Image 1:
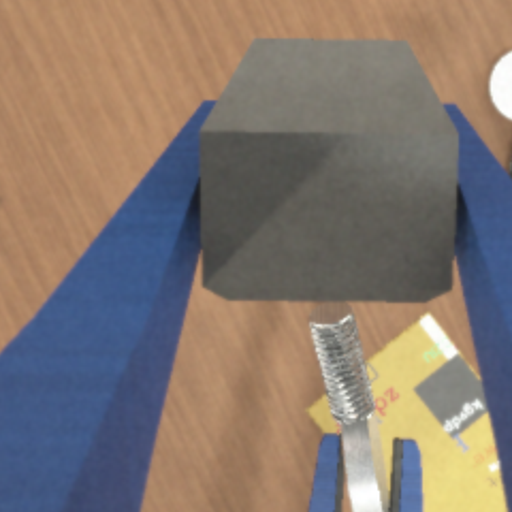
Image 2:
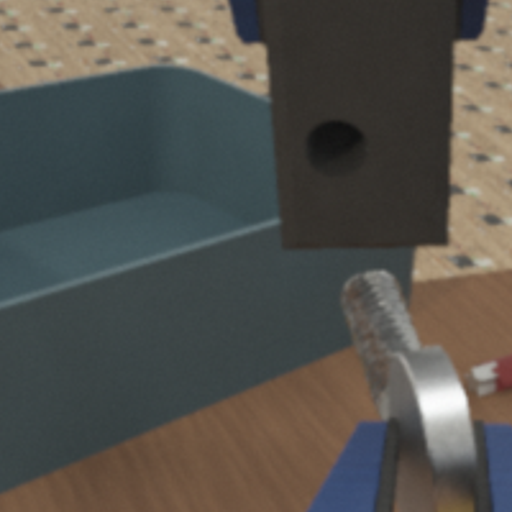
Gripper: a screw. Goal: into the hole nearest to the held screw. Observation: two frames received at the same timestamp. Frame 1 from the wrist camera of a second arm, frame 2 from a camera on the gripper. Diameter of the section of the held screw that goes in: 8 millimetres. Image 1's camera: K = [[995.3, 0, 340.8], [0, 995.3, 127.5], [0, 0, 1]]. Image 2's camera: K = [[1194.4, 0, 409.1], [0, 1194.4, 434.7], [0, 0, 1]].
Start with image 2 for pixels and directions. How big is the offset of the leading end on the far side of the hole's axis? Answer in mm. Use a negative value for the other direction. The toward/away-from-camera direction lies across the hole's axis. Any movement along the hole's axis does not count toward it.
6.5

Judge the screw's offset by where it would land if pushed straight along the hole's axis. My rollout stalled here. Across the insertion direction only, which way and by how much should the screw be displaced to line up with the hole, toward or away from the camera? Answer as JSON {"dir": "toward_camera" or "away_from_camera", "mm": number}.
{"dir": "toward_camera", "mm": 6.5}

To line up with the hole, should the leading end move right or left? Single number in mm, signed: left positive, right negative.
4.5

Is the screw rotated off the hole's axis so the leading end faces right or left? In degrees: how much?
13° left

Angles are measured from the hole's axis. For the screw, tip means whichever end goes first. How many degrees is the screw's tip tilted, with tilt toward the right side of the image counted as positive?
-13°

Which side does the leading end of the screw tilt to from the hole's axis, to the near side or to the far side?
Near side

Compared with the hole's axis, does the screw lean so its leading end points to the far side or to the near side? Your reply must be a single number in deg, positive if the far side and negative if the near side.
-7

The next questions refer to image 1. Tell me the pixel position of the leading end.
[330, 312]

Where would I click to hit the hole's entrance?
[304, 175]

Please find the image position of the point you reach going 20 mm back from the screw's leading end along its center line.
[353, 411]

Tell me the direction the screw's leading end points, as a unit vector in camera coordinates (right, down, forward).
[-0.20, -0.92, -0.34]

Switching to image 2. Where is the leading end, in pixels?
[369, 292]

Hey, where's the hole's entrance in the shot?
[336, 149]

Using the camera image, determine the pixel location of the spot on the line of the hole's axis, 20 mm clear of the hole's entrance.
[334, 226]

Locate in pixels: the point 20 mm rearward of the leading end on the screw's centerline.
[407, 403]

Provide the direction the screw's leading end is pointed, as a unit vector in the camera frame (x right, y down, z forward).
[-0.25, -0.74, 0.62]

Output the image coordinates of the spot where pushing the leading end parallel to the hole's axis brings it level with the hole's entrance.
[367, 189]

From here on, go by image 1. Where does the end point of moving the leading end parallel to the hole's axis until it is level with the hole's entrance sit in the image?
[332, 164]
